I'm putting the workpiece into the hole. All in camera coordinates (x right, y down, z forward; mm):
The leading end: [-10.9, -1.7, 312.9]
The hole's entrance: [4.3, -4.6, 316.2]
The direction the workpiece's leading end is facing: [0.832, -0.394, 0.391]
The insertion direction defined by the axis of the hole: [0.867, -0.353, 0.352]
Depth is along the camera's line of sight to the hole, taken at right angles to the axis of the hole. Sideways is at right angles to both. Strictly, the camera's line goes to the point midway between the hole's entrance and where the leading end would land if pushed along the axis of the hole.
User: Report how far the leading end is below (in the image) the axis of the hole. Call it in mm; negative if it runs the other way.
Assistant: -3.0

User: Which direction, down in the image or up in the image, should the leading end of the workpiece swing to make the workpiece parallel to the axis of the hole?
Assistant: Down

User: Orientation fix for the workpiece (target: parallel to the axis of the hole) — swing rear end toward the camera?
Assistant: No

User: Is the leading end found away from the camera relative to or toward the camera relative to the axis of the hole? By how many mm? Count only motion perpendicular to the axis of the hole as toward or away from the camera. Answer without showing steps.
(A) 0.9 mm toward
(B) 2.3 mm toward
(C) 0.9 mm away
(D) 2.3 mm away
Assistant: D
